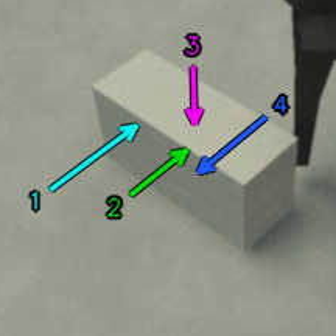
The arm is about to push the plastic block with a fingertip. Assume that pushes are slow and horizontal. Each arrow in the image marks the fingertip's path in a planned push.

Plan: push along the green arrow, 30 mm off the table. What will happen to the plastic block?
It slides along with almost no turn.
